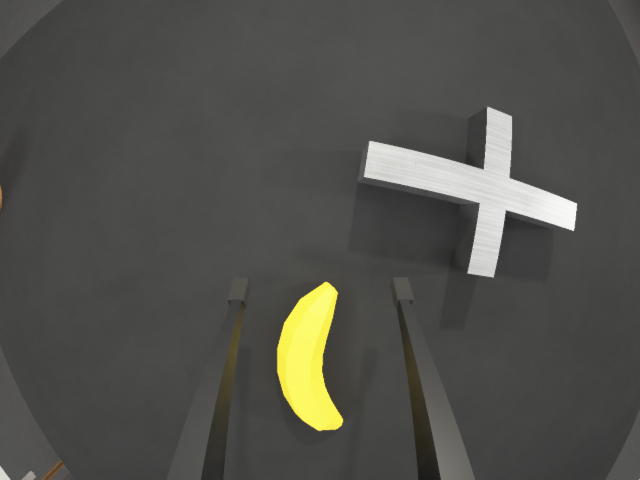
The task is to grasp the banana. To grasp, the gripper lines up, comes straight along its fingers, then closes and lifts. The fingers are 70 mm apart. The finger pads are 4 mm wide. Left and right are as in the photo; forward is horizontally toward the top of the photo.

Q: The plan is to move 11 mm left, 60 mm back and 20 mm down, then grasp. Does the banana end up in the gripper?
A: Yes.

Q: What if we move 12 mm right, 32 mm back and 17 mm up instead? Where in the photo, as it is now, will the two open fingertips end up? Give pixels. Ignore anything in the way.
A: (271, 357) and (419, 353)

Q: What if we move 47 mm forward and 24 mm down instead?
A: (259, 190) and (382, 190)

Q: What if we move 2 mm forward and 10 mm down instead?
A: (254, 275) and (386, 274)

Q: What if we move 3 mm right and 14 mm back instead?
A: (257, 308) and (394, 308)
